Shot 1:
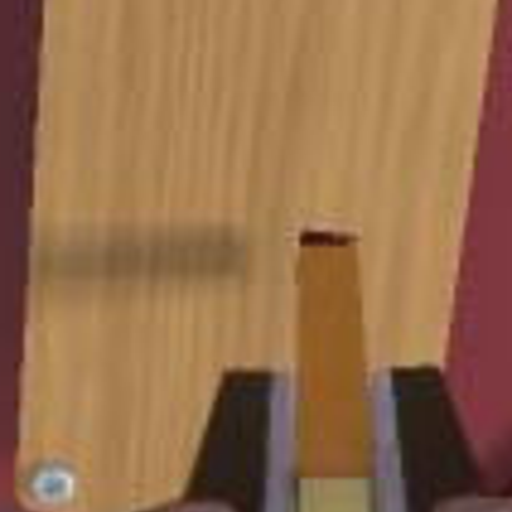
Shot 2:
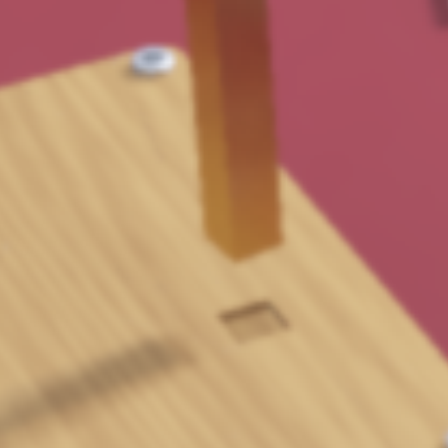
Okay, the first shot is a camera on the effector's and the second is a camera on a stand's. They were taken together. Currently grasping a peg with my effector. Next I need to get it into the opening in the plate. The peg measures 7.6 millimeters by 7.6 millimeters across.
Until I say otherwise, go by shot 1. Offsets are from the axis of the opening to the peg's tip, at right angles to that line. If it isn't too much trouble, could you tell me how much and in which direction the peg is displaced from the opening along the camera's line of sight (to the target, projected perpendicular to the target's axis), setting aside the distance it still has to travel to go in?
2 mm toward the camera
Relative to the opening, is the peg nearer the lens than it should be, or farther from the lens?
Nearer
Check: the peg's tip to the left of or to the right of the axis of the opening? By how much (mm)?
0 mm
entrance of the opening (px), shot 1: [326, 259]
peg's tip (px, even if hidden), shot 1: [329, 271]
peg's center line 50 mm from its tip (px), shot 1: [332, 415]
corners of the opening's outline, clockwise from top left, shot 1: [301, 229], [357, 235], [350, 288], [295, 282]
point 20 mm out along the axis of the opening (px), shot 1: [326, 303]
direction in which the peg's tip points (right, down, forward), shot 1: [0.04, -0.33, 0.94]
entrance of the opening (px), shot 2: [253, 321]
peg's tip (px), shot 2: [244, 243]
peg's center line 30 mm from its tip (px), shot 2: [229, 47]
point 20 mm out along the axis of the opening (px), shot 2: [243, 195]
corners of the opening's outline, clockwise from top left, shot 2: [215, 314], [268, 298], [292, 328], [238, 344]
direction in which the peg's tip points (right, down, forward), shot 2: [0.01, 0.77, 0.63]
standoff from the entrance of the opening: 11 mm
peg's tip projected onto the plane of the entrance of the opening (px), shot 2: [249, 314]
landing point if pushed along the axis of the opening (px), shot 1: [328, 247]
